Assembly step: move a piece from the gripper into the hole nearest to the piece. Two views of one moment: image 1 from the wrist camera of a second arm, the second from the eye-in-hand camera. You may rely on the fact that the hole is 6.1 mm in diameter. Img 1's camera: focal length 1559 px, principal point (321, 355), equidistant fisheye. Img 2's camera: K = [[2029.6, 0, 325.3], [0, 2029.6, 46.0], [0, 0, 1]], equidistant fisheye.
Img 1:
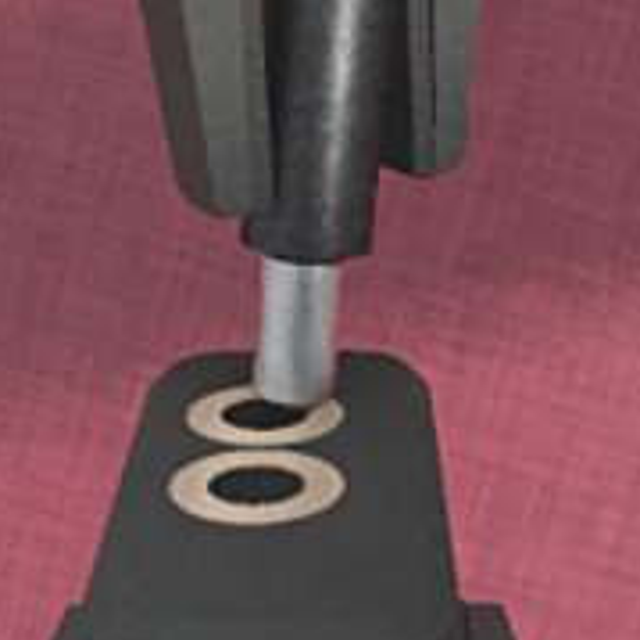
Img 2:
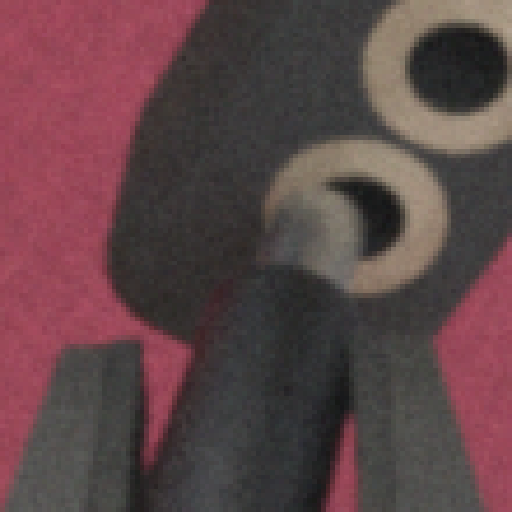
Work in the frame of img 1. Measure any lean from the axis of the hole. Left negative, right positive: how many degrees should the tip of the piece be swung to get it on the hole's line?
6°
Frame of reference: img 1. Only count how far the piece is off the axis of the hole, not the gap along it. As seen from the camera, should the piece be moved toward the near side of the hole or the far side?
near
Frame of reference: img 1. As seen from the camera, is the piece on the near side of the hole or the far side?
far
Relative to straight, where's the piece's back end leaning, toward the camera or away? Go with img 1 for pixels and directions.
It's leaning away from the camera.
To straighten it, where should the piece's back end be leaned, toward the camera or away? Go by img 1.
It should be leaned toward the camera.
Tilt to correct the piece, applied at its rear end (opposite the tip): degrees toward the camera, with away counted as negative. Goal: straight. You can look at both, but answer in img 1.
4°
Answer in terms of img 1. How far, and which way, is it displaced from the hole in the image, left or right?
2 mm right
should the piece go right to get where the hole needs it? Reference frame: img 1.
no
